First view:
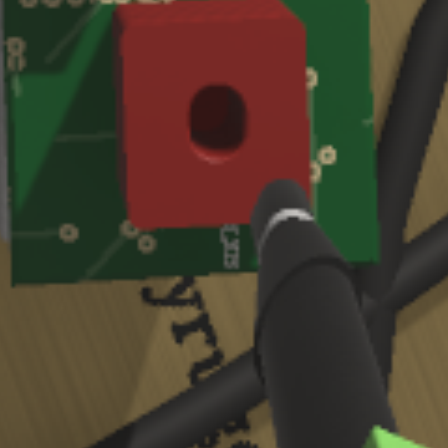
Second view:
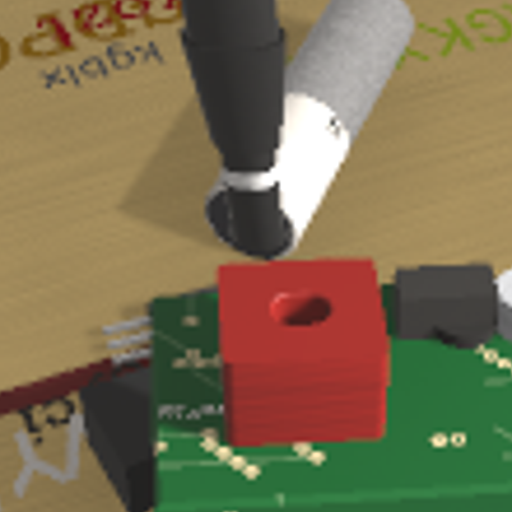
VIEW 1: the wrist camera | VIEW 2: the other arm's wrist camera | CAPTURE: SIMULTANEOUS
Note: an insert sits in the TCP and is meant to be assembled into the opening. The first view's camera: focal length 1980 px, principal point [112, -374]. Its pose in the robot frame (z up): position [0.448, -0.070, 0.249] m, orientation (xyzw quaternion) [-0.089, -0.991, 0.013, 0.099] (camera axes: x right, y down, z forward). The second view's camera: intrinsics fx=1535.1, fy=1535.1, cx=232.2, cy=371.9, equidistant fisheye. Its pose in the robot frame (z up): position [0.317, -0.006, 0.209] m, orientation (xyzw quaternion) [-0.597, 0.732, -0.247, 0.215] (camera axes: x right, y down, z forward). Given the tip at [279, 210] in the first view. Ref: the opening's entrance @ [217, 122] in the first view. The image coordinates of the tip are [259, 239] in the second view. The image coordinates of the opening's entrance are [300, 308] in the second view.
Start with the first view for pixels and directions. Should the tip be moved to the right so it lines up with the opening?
No
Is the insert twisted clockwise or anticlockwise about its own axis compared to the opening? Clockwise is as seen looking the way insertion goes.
Clockwise
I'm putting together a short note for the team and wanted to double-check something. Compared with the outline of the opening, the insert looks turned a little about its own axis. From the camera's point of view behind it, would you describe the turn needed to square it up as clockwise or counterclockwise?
Counterclockwise
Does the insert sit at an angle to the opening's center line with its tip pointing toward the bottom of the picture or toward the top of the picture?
Up
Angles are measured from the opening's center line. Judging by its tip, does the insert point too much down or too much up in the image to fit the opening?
up
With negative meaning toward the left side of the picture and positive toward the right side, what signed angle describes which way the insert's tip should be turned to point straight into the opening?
-3.7°
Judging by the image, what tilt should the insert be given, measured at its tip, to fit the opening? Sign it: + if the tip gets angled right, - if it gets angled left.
-3.7°
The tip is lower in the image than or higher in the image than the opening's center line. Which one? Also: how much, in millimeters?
Lower, 4 mm
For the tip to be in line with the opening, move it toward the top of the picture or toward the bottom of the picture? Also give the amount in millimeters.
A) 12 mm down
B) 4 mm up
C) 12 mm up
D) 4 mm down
B
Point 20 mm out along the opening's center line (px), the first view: [250, 181]
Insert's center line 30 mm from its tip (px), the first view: [320, 380]
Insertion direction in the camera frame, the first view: [-0.07, 0.04, 1.00]
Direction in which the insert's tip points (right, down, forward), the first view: [0.00, -0.05, 1.00]
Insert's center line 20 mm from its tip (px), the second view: [234, 53]
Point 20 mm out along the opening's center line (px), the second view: [301, 148]
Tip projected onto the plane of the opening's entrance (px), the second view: [260, 331]
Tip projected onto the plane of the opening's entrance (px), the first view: [257, 173]
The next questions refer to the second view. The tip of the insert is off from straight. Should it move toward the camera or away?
away
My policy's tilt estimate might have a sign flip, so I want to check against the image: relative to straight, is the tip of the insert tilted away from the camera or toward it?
The tip is tilted toward the camera.
